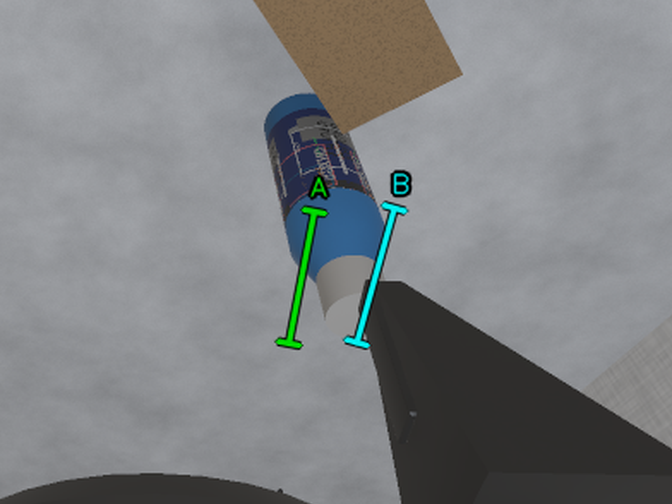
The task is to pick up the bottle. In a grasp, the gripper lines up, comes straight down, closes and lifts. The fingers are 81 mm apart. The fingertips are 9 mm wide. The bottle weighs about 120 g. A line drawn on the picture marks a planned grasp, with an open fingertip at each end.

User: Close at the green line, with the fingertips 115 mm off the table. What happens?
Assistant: It slips out as the fingers close.
